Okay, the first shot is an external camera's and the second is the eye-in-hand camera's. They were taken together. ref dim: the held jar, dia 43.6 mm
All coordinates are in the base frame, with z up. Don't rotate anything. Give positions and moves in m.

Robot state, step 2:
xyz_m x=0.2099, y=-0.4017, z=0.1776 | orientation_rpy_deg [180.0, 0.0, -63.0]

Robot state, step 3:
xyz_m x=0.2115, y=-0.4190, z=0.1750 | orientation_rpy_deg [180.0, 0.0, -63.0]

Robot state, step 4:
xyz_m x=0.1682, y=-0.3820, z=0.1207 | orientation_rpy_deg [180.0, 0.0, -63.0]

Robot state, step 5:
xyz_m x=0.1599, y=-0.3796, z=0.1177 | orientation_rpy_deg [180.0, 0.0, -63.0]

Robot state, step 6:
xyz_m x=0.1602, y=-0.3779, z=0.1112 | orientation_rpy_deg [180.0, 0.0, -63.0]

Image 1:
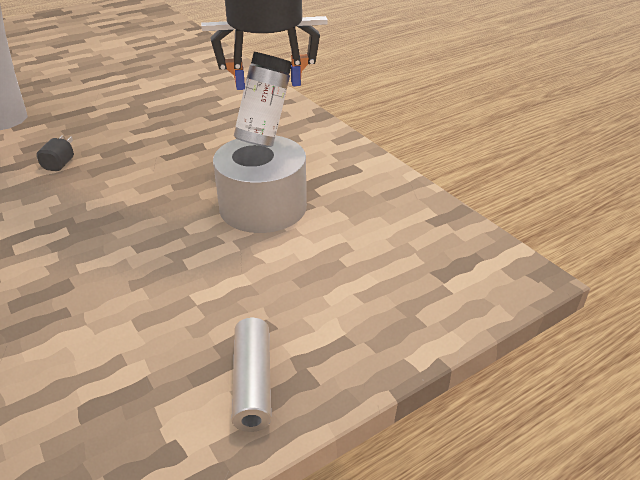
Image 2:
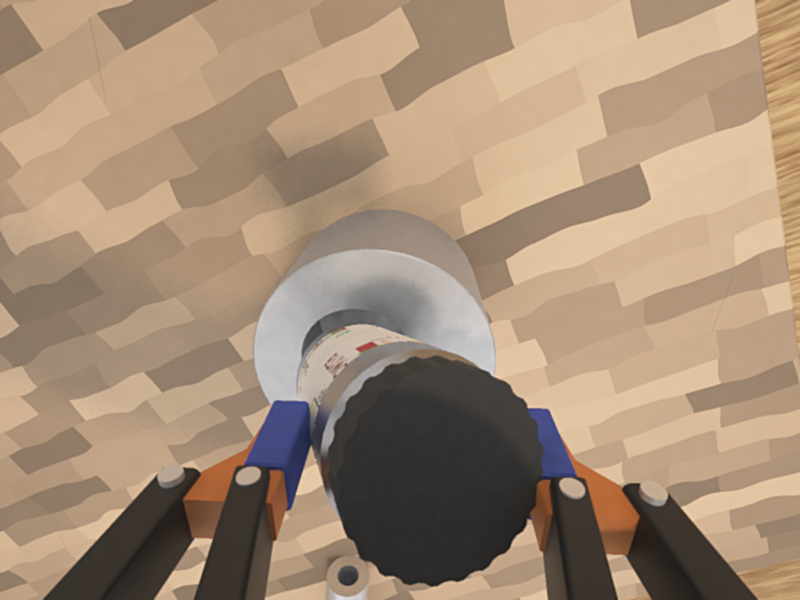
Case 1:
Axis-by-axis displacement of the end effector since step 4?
x=-0.0080, y=0.0041, z=-0.0095
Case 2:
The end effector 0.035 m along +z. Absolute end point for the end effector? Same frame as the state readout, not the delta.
x=0.1602, y=-0.3779, z=0.1462
